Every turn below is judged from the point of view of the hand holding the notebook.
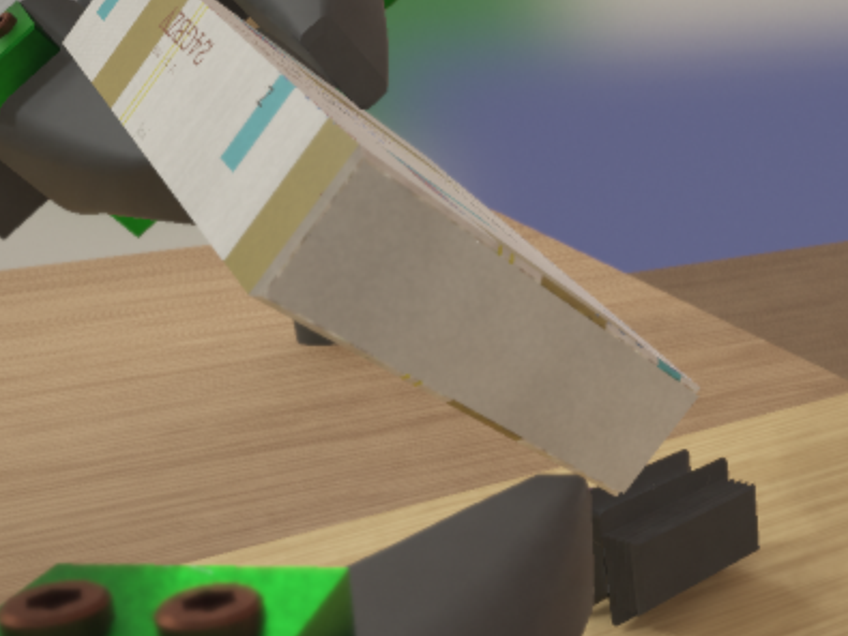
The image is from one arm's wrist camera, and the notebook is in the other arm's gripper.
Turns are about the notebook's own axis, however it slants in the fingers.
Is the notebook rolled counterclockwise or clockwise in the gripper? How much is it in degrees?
Clockwise, 11°
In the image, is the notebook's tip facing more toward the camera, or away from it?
Toward
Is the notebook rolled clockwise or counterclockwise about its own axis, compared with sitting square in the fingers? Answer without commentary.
Clockwise
